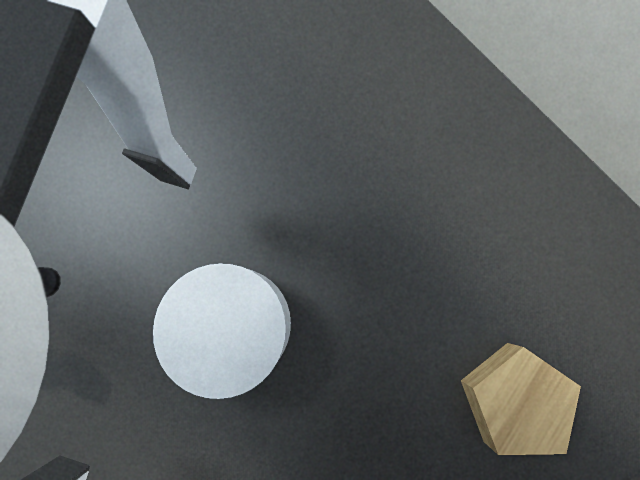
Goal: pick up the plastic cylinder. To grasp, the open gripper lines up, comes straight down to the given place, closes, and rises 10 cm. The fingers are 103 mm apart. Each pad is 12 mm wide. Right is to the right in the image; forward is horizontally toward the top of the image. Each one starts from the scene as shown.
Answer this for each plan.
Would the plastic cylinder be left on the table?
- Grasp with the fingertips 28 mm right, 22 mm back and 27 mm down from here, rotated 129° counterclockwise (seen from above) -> No
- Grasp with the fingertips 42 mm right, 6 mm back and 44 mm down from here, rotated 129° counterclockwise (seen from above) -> No
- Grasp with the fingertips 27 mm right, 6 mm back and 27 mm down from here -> No
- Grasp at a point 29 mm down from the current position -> Yes
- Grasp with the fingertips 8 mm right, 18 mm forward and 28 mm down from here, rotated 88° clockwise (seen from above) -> Yes
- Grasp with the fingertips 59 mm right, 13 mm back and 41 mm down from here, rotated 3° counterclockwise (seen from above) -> Yes
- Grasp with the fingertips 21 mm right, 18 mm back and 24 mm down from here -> No
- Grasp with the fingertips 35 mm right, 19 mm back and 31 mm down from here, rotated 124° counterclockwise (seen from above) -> No
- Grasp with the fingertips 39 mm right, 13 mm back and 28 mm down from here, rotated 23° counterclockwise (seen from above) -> No
